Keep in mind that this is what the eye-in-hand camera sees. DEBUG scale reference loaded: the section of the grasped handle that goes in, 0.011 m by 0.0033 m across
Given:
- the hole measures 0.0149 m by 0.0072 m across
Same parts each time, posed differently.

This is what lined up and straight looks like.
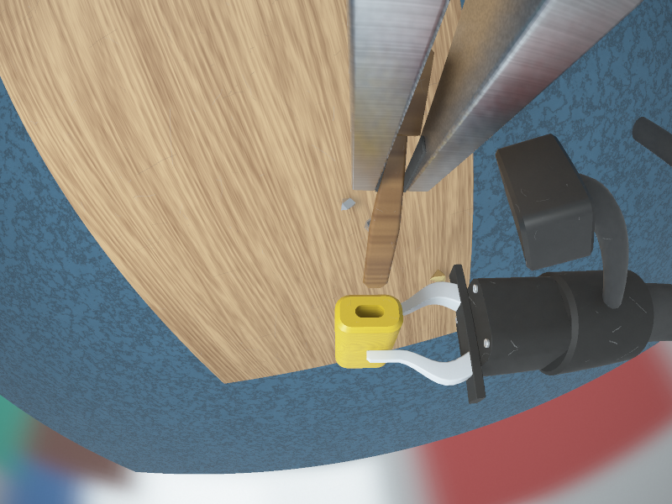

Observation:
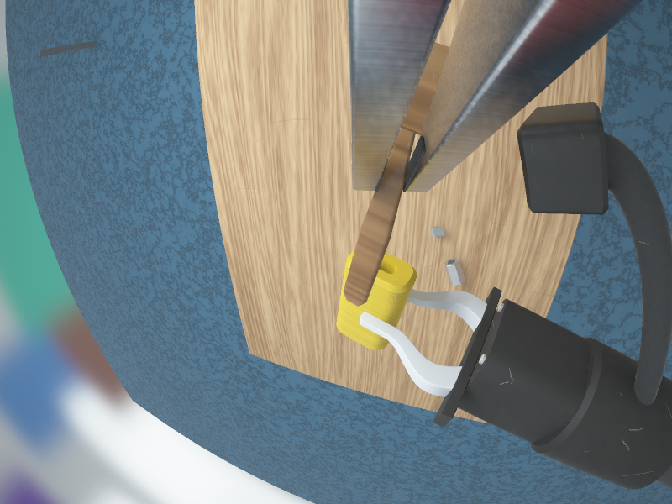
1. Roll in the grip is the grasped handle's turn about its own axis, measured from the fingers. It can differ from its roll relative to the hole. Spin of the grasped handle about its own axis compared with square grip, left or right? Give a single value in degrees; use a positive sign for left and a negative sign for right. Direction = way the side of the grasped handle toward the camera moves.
30

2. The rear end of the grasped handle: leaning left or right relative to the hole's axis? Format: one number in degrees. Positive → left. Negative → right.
-4

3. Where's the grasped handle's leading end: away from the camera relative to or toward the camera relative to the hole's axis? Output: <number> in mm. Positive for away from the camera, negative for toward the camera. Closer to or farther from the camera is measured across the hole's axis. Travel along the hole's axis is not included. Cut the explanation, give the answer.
-28.3

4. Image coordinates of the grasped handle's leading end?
[353, 301]

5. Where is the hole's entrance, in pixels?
[383, 264]

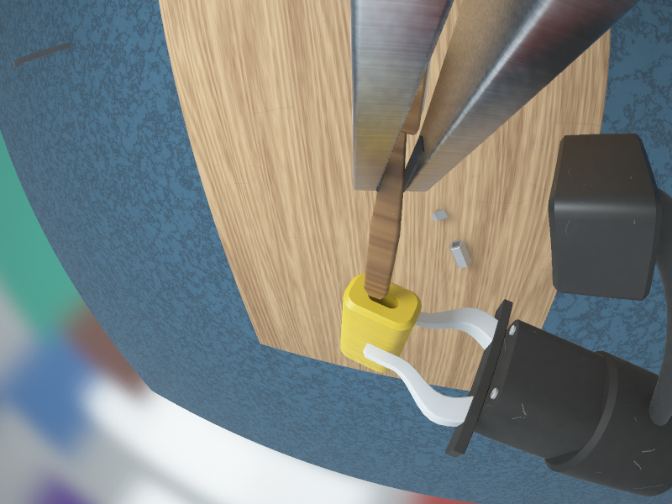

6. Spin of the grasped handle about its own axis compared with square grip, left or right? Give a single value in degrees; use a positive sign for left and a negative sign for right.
25

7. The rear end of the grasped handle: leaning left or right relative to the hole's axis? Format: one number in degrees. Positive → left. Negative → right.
2

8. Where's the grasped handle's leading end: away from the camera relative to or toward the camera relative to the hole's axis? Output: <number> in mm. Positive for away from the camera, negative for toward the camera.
-1.4

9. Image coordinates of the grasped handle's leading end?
[375, 295]

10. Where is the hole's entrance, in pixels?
[383, 298]

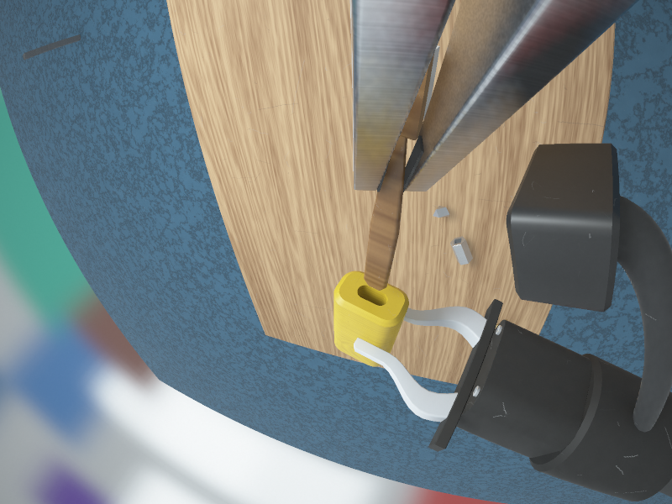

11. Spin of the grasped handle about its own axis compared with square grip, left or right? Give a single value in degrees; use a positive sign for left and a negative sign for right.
30

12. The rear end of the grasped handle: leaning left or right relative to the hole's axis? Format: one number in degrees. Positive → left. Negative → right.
0

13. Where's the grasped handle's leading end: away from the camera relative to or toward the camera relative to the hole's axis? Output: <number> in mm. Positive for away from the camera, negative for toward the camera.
0.4

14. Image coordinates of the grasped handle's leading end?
[374, 286]

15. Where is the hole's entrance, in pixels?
[372, 295]

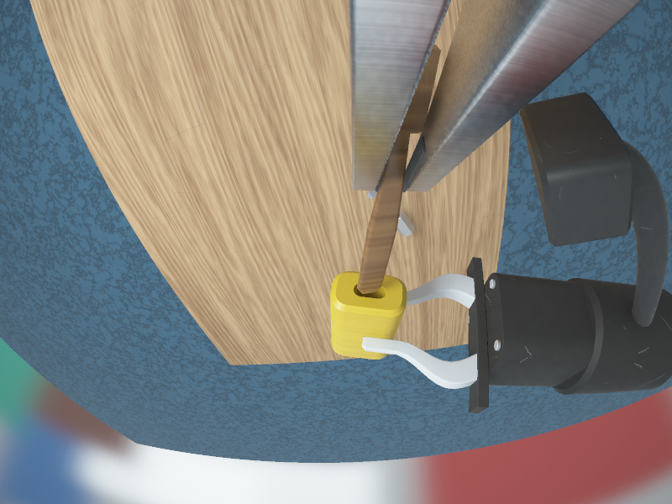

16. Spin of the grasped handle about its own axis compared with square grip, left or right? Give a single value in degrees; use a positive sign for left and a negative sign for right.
-11

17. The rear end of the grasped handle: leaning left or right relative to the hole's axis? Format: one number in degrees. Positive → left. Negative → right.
-2

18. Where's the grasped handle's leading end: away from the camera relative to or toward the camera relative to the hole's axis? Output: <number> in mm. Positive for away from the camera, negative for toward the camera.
-2.5

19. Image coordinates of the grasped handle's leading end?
[368, 291]

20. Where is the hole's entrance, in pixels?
[370, 290]

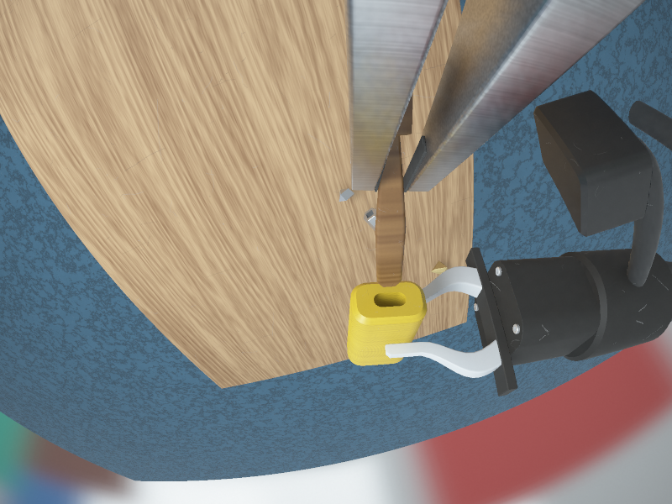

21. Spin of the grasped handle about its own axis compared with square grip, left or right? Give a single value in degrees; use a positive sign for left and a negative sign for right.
0

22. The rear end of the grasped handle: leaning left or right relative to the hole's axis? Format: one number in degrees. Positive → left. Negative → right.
6

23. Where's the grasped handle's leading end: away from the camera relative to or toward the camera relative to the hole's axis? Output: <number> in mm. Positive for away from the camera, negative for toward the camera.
4.4

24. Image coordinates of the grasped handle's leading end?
[389, 284]

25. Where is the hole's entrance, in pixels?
[390, 299]

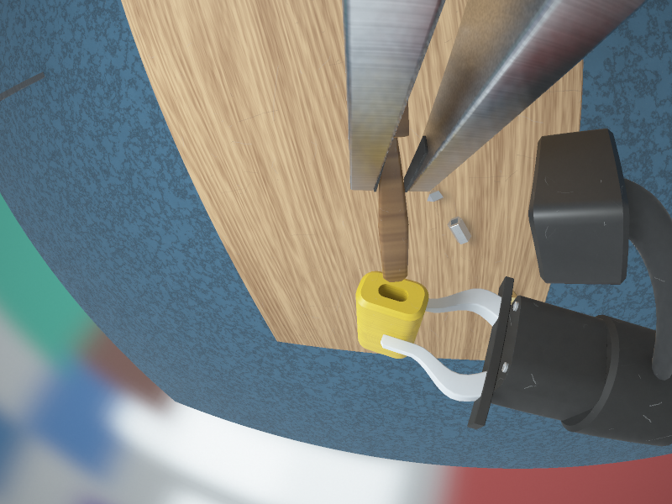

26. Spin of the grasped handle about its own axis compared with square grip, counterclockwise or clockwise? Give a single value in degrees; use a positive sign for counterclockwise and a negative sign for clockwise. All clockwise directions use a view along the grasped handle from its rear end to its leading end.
0

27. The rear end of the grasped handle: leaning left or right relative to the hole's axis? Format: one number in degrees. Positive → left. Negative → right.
5

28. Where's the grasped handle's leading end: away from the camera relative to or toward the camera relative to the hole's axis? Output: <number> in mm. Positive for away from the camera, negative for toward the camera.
0.1

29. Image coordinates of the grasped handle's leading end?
[395, 280]

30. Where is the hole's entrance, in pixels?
[393, 292]

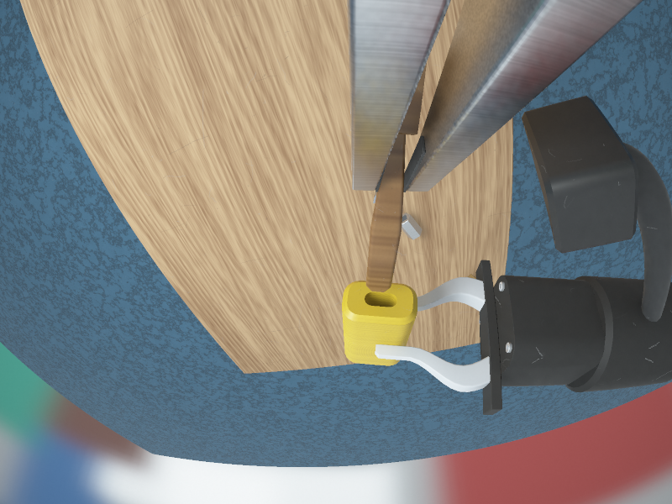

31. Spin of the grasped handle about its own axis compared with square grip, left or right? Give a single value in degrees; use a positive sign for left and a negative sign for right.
7

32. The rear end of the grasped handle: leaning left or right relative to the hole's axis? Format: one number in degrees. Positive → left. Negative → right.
-1

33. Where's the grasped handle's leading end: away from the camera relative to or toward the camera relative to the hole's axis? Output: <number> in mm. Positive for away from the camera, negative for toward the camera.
0.9

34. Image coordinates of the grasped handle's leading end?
[377, 289]

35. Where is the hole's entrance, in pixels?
[380, 299]
